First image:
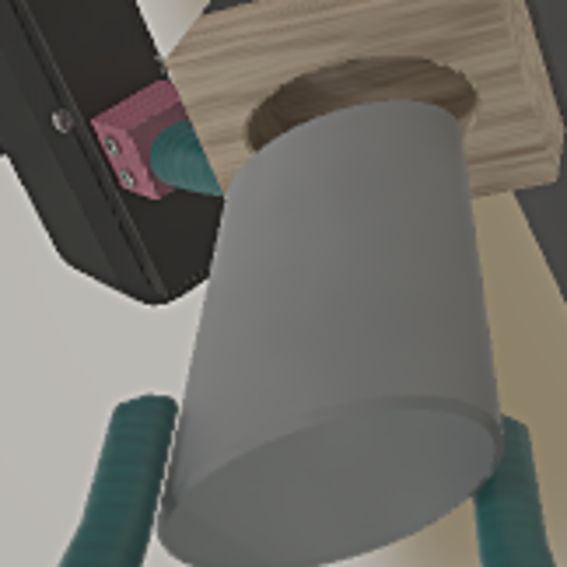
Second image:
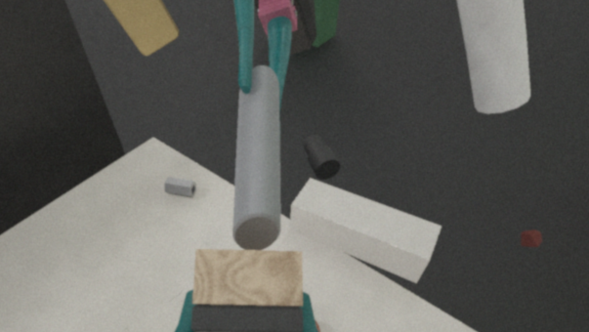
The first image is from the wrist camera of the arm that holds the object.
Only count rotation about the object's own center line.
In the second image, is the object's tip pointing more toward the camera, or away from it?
Toward
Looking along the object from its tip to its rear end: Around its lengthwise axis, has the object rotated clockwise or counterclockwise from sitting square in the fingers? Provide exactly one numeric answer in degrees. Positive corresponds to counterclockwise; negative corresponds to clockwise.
-27
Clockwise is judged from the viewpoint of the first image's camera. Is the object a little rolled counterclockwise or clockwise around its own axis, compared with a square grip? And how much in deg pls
Counterclockwise, 27°
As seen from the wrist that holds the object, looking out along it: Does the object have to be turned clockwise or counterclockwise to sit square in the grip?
Clockwise
